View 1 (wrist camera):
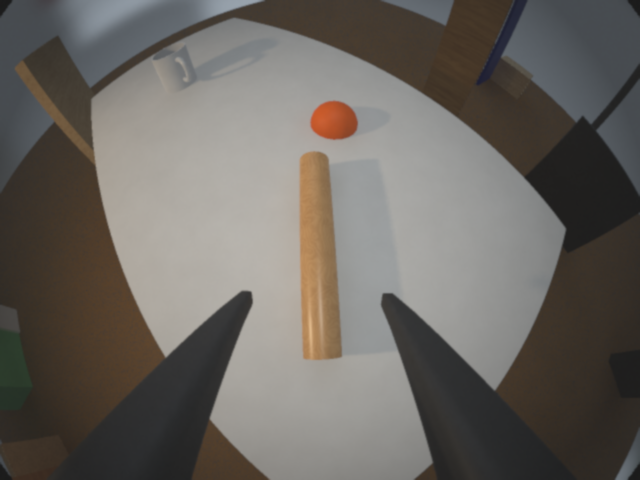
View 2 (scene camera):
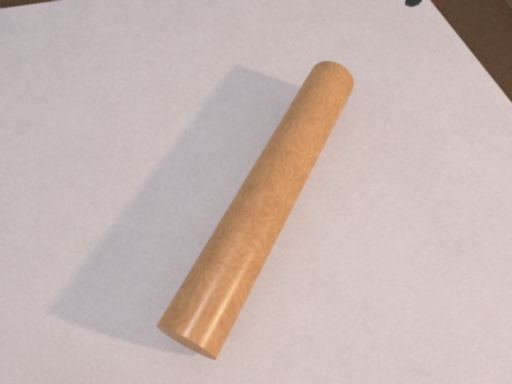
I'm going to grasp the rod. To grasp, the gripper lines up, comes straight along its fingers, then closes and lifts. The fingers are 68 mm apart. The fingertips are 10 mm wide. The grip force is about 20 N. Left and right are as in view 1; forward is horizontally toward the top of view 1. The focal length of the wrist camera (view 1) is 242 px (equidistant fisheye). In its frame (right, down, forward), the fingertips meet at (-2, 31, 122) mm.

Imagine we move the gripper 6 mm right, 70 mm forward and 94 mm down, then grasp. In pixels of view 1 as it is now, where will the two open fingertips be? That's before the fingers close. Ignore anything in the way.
(288, 239) and (357, 240)

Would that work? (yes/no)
yes
